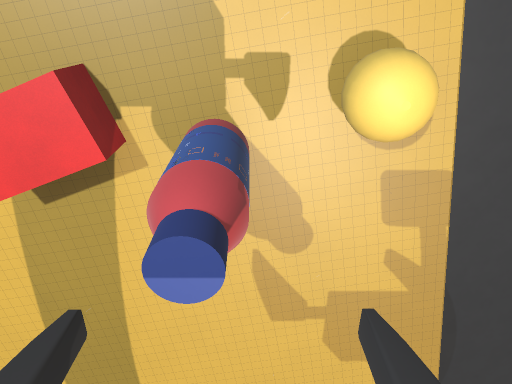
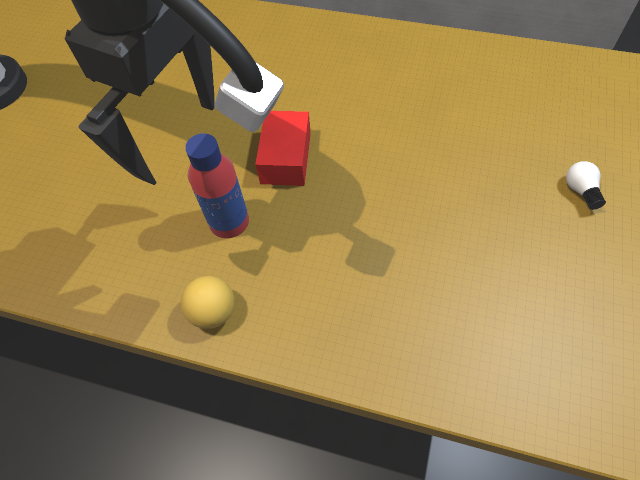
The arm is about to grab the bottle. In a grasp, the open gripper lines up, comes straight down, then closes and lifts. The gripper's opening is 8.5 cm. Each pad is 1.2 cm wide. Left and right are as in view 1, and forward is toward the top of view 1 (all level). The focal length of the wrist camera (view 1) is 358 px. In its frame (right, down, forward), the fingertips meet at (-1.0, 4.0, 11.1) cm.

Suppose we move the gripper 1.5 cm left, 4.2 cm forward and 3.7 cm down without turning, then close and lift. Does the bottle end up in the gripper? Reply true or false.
false

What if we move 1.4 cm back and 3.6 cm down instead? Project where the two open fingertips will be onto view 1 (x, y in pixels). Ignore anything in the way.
(127, 281) and (331, 281)

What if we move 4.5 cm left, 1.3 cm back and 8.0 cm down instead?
(65, 225) and (228, 226)
